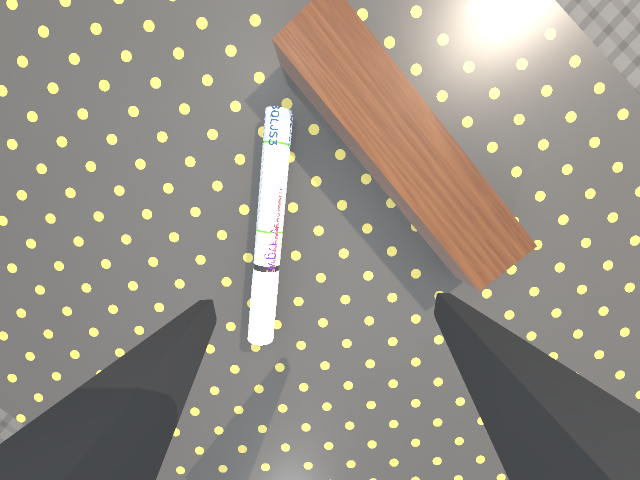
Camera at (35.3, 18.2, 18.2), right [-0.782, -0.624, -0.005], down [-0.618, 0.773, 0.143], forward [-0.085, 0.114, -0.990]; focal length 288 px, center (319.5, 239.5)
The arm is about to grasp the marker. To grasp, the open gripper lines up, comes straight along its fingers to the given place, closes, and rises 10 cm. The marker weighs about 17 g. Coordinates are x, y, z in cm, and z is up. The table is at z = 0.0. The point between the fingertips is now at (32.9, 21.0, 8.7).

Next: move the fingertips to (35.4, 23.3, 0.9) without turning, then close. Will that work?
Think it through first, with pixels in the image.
Open fingertips: (206, 262) and (329, 259)
Their height above the table: 0.9 cm
Way in: clear.
The fingers overlap it by 0.9 cm from their tips.
Width at the pads: 1.6 cm
Once gripped, the pads press on it about 10° from head-on.
Weight: about 17 g
Center of mass: (269, 232)
The pads can hold that.
Answer: Yes.

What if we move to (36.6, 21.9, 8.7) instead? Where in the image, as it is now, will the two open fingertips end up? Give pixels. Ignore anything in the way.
(109, 262) and (334, 256)

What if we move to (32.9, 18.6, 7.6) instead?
(263, 250) and (467, 244)

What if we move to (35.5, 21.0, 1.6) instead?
(222, 235) and (352, 231)

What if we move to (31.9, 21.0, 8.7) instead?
(237, 326) and (456, 320)
